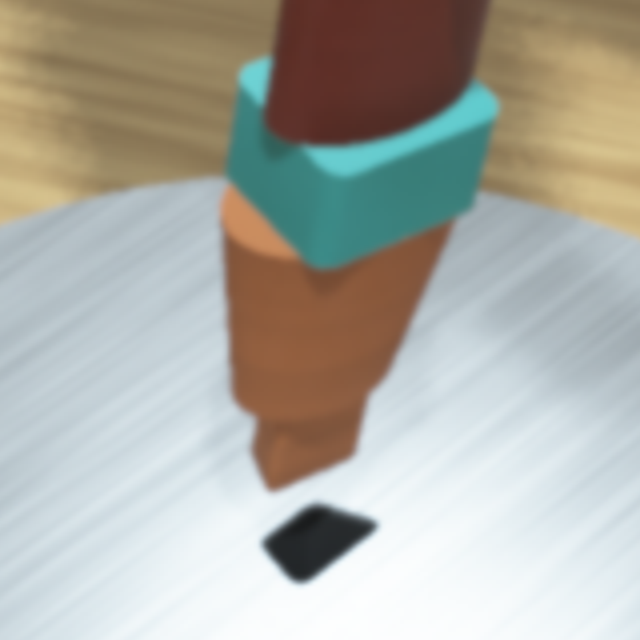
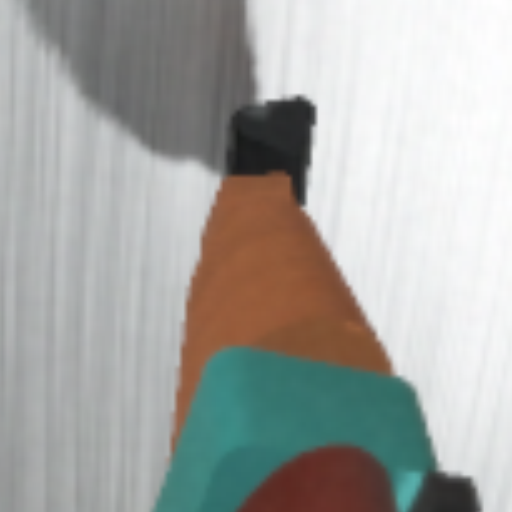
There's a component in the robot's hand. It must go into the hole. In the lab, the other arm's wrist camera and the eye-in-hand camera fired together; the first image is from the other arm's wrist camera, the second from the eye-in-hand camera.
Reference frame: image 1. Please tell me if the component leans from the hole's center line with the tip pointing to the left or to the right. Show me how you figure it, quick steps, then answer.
Tip at (295, 457)
30 mm back along its center line: (348, 196)
If it were straight, that would be at (306, 169)
The difference has a component of 43.1 px to the right
At about 12.64 px/mm, that's 43.1 / 12.64 = 3.4 mm
Its rear end leans asin(3.4 / 30) = 7° that way, so its tip points to the left
So: Left
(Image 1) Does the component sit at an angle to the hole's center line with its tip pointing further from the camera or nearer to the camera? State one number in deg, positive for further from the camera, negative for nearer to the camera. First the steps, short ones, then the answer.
If it were straight, the component would be seen about 49° from end-on
It's seen about 44° from end-on
Its rear end leans 49 - 44 = 5° nearer to the camera, so its tip points further from the camera
So: 5
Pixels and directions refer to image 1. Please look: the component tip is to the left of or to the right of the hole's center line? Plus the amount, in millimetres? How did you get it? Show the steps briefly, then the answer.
Tip at (295, 457), hole at (314, 539)
Gap along the axis ≈ 9.3 mm
Pushed straight in, it lands at (293, 537)
Its miss has a component of 21.4 px to the left
Scale that way ≈ 11.25 px/mm
Offset = 21.4 / 11.25 = 1.9 mm
So: Left, 1.9 mm
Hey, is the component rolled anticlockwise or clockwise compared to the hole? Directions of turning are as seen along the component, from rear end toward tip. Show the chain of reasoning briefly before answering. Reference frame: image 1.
Across its tip, its midline runs from (253, 476) to (337, 439)
Matched to the hole, that would run from (260, 483) to (330, 432)
So it's rolled about 12° clockwise
So: Clockwise
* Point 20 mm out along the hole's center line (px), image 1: (321, 362)
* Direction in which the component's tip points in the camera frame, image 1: [-0.12, 0.58, 0.81]
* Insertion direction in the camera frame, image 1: [-0.01, 0.66, 0.75]
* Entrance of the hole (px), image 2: (269, 153)
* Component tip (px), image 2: (242, 217)
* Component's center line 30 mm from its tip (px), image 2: (279, 454)
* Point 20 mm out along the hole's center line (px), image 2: (254, 279)
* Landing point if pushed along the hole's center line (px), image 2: (249, 163)
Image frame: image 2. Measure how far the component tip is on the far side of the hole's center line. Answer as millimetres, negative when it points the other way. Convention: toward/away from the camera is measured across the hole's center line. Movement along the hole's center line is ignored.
1.1
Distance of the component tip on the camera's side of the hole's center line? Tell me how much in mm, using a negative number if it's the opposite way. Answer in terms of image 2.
-1.1
